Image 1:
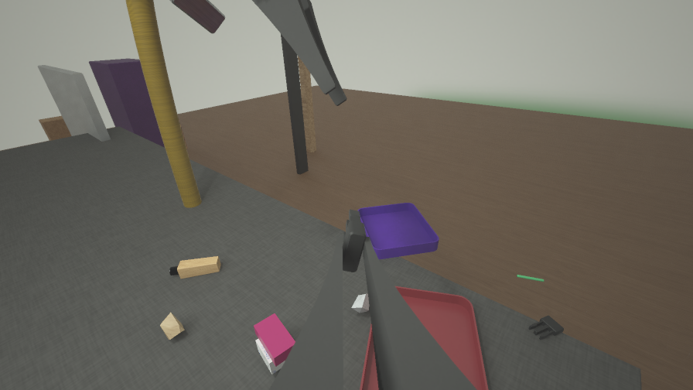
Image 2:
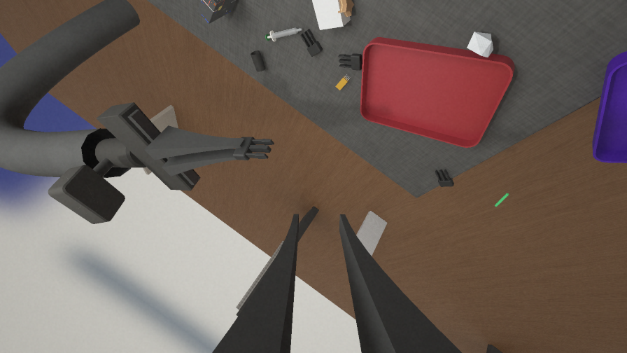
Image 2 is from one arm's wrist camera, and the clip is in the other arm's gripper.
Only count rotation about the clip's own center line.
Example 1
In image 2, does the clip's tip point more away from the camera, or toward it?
Toward
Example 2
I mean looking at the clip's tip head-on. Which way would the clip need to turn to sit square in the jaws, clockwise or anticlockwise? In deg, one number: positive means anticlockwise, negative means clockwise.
-12.3
